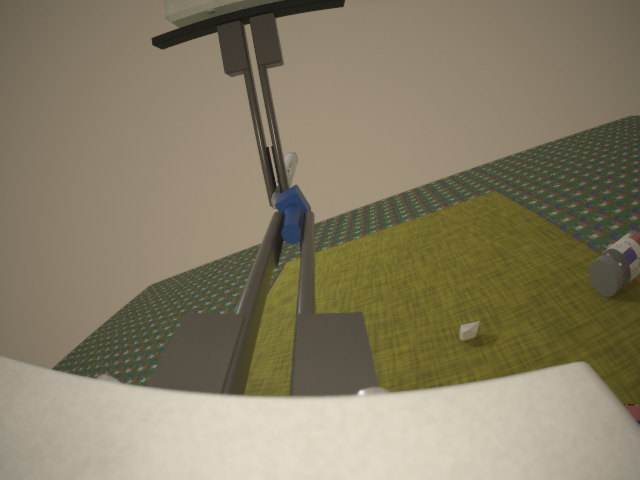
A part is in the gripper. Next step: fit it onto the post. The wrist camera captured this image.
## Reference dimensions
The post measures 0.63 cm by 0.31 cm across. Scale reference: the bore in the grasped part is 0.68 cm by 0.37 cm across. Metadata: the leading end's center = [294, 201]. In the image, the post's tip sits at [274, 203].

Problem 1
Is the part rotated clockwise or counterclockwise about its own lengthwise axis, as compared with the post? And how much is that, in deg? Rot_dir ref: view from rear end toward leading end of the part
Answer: 20° counterclockwise

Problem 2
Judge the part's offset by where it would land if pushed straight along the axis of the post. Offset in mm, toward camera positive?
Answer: 4.7 mm

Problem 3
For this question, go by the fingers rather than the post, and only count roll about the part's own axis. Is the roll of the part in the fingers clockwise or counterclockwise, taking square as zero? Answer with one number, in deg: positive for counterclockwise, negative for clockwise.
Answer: 28

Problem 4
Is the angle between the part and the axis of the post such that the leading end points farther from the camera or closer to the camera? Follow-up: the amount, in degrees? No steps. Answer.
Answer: 1° farther

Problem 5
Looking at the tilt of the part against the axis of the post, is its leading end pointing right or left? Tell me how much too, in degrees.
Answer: 2° left

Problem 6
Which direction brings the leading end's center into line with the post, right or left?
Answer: Left
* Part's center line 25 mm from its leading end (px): [293, 215]
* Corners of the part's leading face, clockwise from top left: [276, 195], [296, 183], [311, 207], [291, 219]
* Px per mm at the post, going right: 1.7
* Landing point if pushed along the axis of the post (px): [294, 201]
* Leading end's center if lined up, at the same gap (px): [274, 204]
